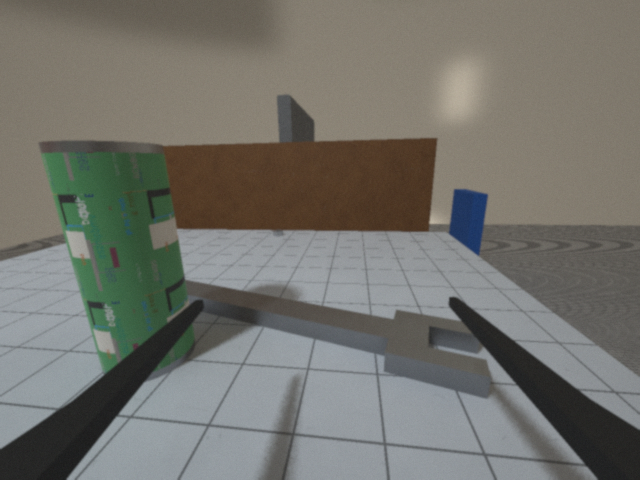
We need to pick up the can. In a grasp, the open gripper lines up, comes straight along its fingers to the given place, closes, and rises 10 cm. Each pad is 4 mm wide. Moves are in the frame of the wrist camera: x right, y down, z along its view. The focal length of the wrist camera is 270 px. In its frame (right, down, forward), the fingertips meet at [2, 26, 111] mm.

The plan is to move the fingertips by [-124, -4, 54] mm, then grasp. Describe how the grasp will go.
It's held firmly, and lifts cleanly.

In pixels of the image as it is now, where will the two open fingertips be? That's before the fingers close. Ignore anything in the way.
[40, 275] and [203, 273]

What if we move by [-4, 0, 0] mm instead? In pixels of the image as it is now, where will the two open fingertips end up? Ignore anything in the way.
[195, 303] and [440, 300]

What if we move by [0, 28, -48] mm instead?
[116, 470] and [547, 470]
